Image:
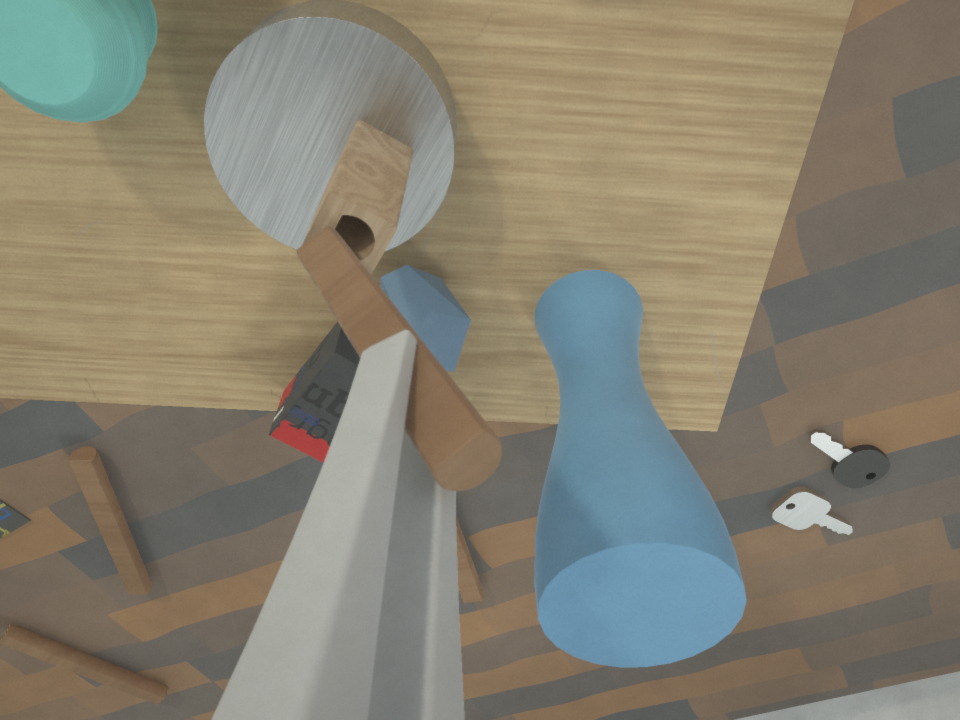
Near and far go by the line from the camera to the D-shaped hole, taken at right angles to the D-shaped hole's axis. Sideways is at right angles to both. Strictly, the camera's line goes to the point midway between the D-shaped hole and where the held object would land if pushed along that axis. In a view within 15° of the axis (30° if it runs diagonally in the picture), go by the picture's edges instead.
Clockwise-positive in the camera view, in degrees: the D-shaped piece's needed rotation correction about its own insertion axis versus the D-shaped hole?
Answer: -29.2°
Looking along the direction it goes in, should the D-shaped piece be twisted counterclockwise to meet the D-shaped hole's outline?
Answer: Yes.
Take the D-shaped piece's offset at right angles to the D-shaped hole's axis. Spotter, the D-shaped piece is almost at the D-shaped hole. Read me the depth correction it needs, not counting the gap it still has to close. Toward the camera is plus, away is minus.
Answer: +3.3 mm
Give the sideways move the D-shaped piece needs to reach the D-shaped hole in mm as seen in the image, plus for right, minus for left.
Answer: +5.7 mm
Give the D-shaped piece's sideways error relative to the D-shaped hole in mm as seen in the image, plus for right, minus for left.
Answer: -5.7 mm
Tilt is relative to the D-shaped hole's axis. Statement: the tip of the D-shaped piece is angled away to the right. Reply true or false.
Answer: false
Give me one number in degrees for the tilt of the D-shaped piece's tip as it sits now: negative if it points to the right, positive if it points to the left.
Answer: +20.5°
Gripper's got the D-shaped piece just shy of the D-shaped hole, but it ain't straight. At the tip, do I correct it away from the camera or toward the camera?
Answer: Toward
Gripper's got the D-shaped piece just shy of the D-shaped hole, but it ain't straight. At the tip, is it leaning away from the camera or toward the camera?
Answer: Away
